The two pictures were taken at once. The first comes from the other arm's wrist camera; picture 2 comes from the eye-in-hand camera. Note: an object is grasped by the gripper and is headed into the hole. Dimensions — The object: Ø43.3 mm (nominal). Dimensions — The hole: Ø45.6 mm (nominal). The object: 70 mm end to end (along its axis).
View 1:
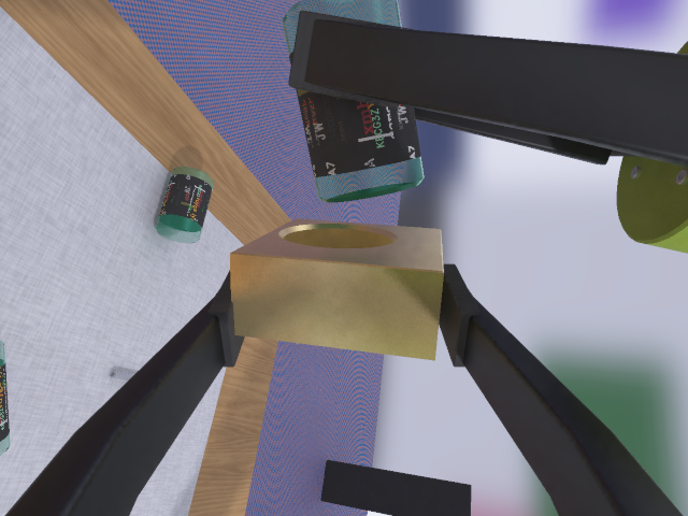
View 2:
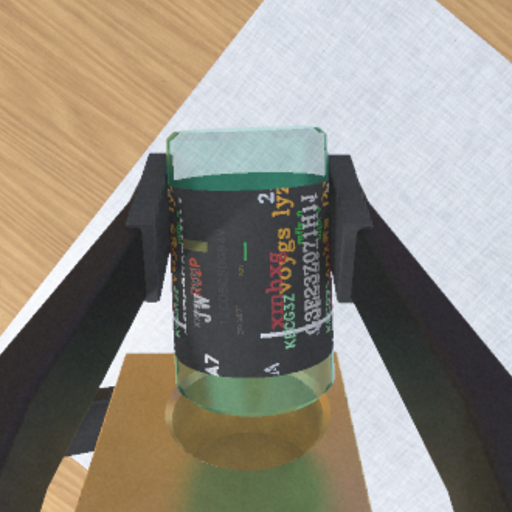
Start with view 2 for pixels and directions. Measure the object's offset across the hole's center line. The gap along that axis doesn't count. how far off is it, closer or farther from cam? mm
closer, 12.7 mm
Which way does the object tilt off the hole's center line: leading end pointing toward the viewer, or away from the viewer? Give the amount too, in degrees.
Toward, 13°
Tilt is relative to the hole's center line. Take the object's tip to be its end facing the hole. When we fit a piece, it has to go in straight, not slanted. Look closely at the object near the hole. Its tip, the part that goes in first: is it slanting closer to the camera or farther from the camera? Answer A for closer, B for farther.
A
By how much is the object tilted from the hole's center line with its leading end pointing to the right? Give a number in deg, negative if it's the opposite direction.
1
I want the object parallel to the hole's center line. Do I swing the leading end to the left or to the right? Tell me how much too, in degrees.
Left, 1°
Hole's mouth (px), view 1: [338, 234]
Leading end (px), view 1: [371, 192]
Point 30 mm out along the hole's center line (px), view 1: [340, 161]
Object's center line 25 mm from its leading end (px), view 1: [360, 129]
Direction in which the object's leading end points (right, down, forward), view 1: [0.19, 0.95, 0.23]
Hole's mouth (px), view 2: [247, 407]
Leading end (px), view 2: [255, 382]
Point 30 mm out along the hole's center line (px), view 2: [246, 318]
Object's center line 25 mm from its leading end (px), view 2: [252, 292]
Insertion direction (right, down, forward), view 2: [0.01, 0.96, 0.27]
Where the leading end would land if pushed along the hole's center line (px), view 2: [255, 437]
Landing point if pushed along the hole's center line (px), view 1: [369, 235]
